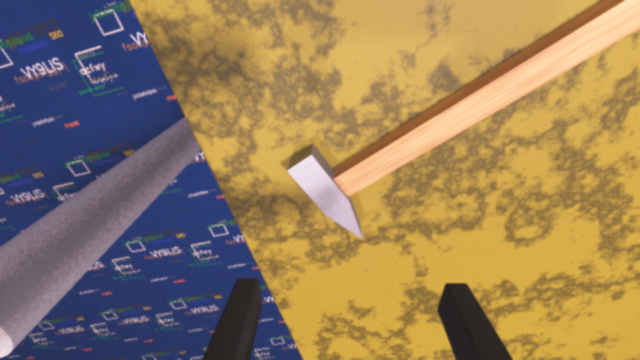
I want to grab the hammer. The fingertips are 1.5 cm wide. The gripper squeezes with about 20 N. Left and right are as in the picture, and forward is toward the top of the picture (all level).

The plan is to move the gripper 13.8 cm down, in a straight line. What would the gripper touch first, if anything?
The hammer
